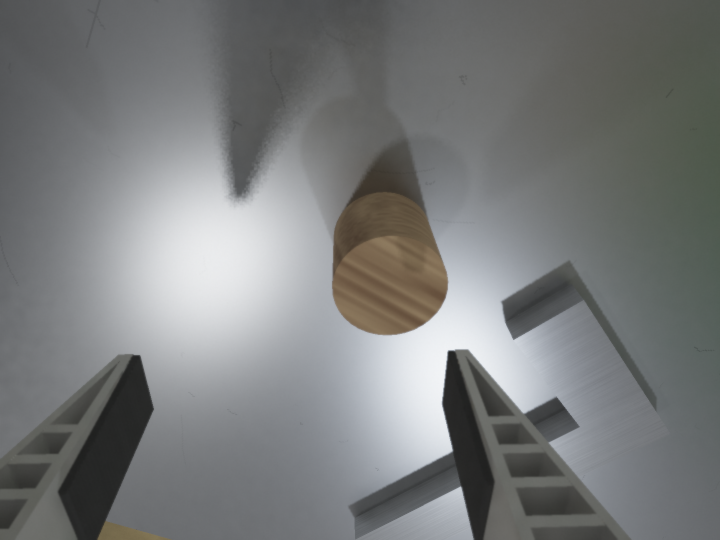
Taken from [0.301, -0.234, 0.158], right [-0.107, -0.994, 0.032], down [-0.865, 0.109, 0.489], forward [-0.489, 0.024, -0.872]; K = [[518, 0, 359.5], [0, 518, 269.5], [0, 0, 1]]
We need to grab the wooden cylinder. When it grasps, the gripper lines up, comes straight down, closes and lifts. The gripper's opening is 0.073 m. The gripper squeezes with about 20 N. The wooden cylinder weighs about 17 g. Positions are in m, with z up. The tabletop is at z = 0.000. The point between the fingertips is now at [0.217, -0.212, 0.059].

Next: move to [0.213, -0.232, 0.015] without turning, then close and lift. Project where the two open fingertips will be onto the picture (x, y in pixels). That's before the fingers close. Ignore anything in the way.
[254, 291] and [479, 288]

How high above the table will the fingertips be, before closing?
0.015 m

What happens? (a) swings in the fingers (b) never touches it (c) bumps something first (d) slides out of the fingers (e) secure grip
e

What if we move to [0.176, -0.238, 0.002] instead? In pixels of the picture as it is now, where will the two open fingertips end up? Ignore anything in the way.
[295, 356] and [486, 353]

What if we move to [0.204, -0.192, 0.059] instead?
[84, 428] and [366, 423]
